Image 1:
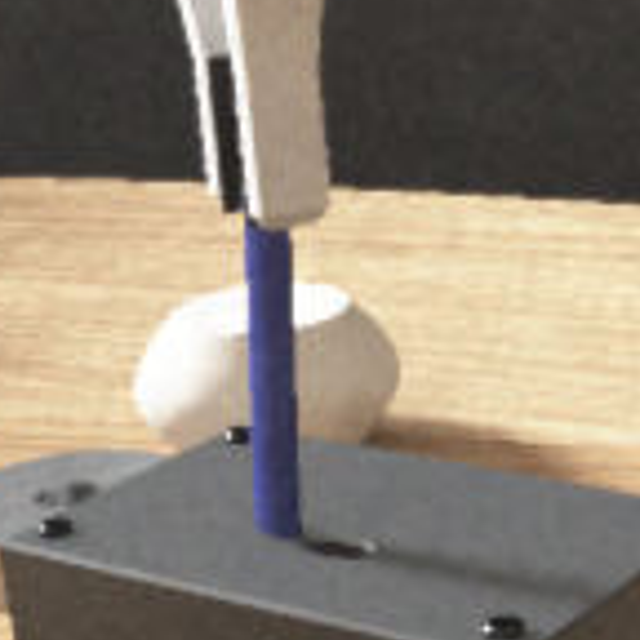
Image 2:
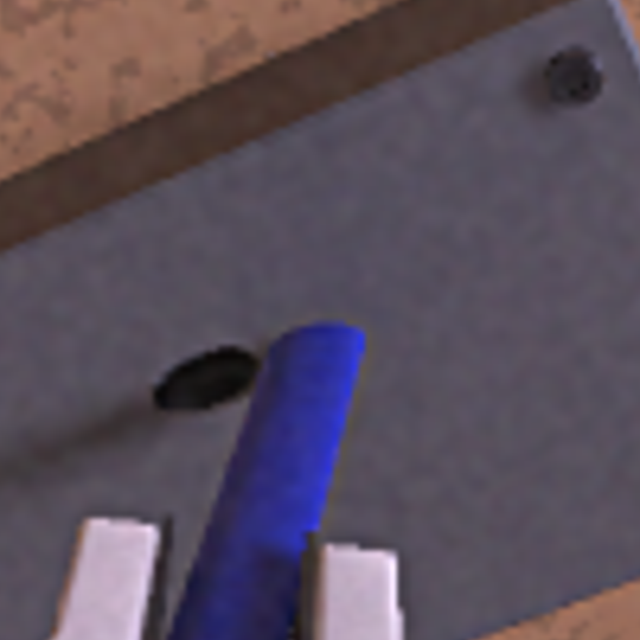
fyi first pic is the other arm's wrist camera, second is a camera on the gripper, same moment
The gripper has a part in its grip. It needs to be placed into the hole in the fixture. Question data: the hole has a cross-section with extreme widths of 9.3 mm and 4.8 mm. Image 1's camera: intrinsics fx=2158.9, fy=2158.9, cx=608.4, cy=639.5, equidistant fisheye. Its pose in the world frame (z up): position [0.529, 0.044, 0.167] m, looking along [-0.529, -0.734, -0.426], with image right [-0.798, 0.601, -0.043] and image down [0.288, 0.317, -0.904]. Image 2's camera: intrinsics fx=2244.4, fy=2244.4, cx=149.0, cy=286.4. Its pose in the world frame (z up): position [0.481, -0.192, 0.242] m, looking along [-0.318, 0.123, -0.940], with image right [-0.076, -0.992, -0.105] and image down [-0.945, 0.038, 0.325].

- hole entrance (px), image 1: (340, 548)
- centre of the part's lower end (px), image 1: (278, 529)
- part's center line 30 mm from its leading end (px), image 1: (269, 303)
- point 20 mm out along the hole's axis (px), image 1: (325, 393)
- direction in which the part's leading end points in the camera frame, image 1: [-0.03, 0.88, 0.47]
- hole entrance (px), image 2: (205, 383)
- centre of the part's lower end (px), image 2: (317, 344)
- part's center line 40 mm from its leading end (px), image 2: (248, 571)
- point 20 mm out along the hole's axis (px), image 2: (183, 480)
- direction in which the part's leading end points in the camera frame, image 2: [0.18, -0.35, 0.92]
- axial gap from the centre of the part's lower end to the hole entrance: 0.5 mm
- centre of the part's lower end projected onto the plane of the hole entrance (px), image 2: (317, 342)
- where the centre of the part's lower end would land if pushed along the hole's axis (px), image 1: (278, 533)

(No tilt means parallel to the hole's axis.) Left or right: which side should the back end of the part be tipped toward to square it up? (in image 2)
Right

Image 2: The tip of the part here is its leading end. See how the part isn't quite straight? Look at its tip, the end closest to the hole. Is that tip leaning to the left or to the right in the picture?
Right

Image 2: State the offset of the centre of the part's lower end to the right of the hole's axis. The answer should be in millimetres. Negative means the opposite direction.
+8.7

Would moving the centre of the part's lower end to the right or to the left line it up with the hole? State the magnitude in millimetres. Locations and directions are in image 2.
left, 8.7 mm

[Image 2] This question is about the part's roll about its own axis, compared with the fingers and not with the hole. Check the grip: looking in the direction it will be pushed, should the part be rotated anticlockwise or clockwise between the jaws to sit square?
It should be rotated clockwise between the jaws.

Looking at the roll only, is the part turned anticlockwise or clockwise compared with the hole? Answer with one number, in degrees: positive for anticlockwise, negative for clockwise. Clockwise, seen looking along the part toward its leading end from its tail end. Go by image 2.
-13

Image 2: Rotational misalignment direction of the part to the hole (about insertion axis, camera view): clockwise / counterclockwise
clockwise

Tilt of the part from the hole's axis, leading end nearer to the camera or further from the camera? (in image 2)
nearer

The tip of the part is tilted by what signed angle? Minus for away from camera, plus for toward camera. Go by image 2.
+3°

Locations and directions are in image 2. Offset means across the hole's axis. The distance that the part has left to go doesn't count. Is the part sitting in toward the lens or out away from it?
in

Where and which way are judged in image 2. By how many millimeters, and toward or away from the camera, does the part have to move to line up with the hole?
5.3 mm away from the camera.
